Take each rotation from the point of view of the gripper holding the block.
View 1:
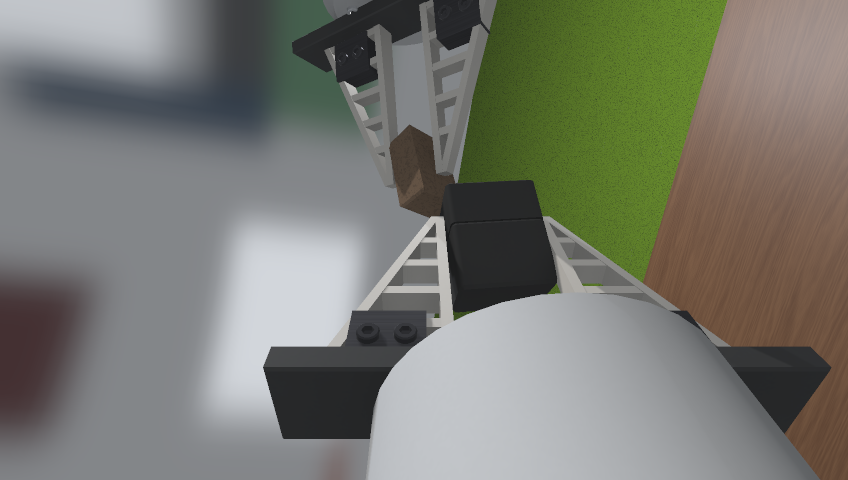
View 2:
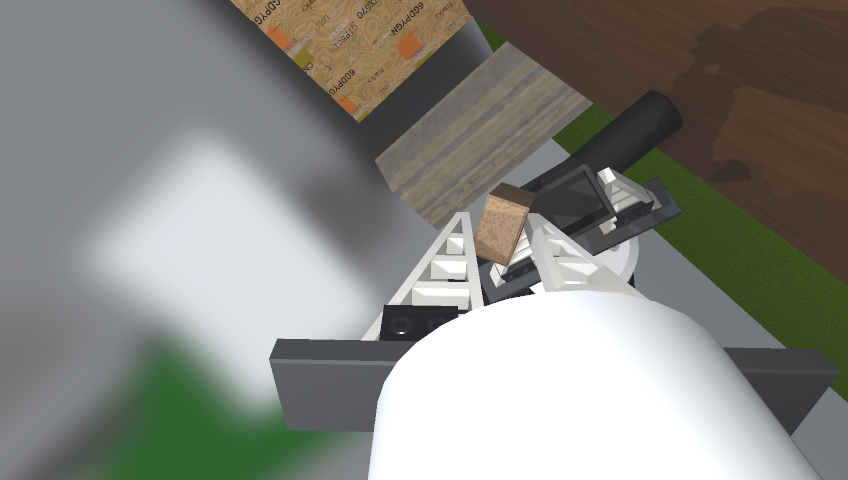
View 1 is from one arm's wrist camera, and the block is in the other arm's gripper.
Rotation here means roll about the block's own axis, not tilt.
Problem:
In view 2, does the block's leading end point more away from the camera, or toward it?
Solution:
away
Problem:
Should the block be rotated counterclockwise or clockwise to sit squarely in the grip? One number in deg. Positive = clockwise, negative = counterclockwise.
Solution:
-16
